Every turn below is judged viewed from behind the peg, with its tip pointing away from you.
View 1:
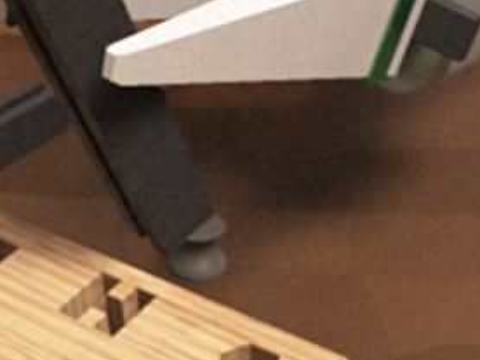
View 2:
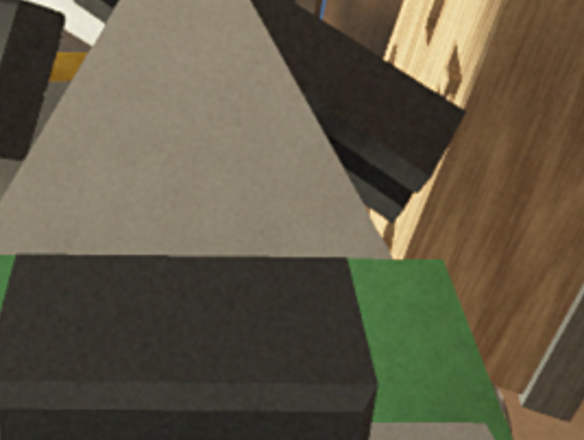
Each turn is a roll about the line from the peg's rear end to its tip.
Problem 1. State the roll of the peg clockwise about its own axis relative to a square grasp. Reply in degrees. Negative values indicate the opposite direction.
13
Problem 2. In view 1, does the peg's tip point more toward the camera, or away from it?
Away
